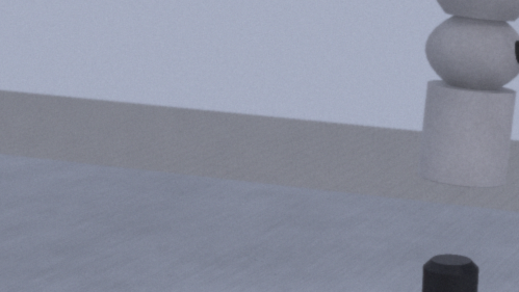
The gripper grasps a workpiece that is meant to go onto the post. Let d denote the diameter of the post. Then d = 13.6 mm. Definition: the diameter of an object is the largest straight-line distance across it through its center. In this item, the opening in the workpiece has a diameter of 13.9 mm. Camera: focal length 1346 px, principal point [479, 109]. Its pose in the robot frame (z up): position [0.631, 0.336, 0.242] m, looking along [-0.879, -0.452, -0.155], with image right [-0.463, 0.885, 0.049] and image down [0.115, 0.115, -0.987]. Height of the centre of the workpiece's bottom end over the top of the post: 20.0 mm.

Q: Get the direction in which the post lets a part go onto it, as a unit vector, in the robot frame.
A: [0.00, 0.00, -1.00]

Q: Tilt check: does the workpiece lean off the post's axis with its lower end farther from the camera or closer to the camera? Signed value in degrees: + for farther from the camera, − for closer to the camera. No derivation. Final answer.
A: -2

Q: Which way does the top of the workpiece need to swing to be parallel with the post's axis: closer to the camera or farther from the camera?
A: Closer

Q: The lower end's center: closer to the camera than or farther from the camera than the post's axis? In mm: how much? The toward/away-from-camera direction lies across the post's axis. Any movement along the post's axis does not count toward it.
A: Farther, 0.5 mm

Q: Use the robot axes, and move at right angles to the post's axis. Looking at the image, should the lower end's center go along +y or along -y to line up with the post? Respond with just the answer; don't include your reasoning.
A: -y

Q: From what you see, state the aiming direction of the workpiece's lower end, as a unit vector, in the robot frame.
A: [0.06, -0.04, -1.00]

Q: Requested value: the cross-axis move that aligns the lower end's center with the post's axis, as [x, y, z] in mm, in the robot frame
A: [1.2, -1.1, 0.0]

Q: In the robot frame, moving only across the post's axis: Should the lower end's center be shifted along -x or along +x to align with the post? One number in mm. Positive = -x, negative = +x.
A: -1.2

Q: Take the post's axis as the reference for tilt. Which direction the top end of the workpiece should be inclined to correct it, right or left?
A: It should be inclined to the left.
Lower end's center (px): [461, 178]
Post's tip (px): [451, 259]
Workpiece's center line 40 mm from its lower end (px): [480, 13]
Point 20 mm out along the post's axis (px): [455, 178]
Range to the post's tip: 32.9 cm
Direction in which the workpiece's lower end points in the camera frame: [-0.11, 0.99, 0.12]
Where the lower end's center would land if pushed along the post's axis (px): [457, 259]
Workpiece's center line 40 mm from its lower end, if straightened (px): [469, 13]
